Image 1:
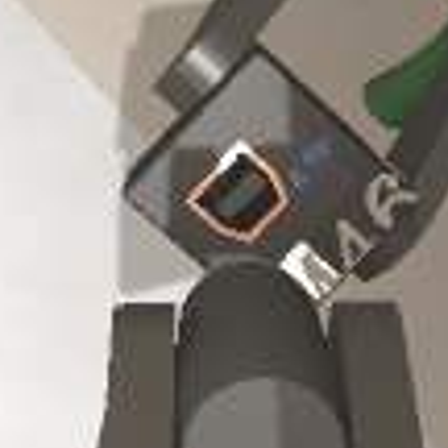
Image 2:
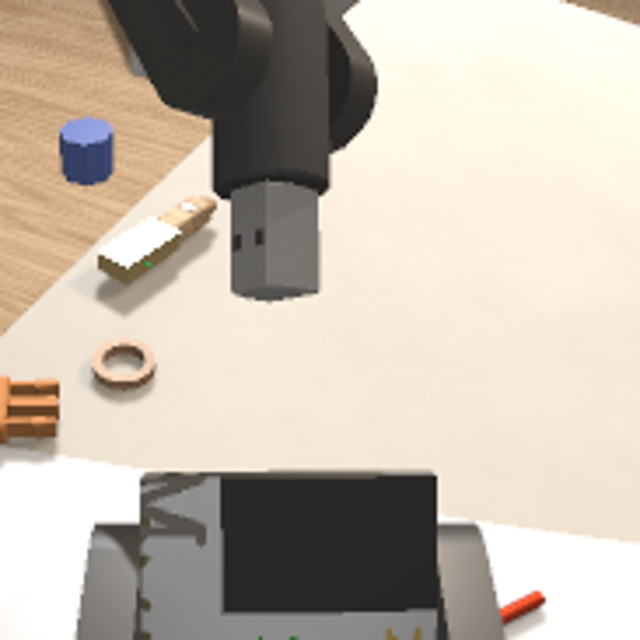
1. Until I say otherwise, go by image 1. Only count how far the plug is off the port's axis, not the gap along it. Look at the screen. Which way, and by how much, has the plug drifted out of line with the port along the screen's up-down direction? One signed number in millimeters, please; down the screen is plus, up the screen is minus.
+5.6 mm
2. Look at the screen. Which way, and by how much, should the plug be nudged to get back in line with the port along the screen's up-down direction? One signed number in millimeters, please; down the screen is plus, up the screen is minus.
-5.6 mm
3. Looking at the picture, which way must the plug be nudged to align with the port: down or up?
Up
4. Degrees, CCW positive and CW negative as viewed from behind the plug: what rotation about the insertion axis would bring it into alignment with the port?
-43°
